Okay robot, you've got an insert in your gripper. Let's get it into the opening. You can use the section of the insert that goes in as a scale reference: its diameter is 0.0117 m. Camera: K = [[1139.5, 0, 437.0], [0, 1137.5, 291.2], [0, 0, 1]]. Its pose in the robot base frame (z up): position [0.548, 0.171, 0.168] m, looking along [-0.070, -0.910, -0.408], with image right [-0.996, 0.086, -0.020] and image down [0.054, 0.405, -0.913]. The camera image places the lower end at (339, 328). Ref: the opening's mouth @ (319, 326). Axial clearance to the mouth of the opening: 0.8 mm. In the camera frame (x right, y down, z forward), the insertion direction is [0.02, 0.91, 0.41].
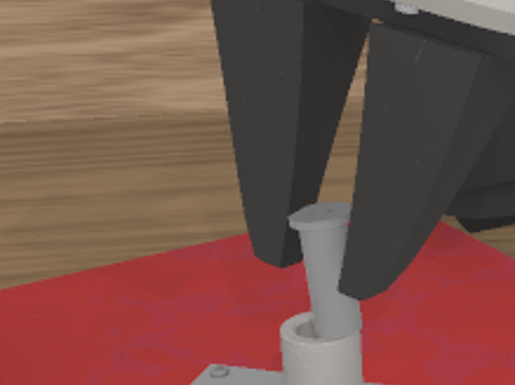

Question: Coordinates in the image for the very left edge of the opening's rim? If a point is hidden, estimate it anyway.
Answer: (295, 328)
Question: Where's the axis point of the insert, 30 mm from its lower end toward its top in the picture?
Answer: (321, 215)
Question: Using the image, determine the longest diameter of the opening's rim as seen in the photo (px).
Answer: 49 px
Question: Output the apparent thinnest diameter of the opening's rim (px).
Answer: 21 px
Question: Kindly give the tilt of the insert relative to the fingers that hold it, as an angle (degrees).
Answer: 20°
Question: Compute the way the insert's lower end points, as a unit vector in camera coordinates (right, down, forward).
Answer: [0.11, 0.93, 0.36]
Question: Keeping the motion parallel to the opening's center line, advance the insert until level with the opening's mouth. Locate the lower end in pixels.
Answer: (339, 331)
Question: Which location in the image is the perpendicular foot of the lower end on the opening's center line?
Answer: (319, 323)
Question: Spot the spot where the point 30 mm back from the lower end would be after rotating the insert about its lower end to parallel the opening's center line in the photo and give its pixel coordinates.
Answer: (332, 216)
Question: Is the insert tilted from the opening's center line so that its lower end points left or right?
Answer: right
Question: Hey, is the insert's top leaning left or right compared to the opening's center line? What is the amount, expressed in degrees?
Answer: left, 5°
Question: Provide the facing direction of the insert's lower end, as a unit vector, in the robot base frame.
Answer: [-0.09, 0.06, -0.99]
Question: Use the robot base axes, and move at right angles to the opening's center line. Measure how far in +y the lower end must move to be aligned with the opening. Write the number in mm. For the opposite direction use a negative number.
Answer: -3.6
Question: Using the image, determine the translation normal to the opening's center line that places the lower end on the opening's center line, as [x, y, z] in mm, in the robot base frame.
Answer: [4.9, -3.6, 0.0]
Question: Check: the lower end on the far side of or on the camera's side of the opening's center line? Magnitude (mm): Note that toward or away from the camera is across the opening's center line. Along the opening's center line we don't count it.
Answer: camera's side, 3.7 mm
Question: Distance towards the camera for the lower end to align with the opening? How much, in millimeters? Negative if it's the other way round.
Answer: -3.7
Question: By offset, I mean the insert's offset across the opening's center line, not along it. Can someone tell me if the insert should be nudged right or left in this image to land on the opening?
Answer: It should be nudged left.
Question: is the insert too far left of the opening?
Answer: no
